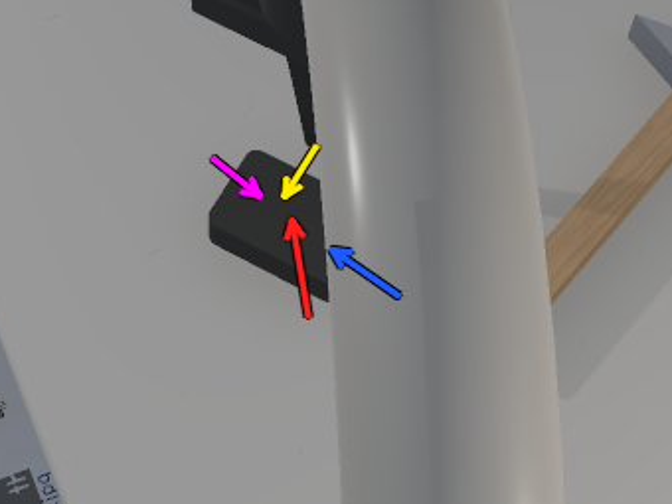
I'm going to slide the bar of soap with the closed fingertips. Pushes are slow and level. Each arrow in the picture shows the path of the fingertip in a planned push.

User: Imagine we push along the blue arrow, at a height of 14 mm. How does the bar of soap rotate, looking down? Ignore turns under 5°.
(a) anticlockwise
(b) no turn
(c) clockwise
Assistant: b
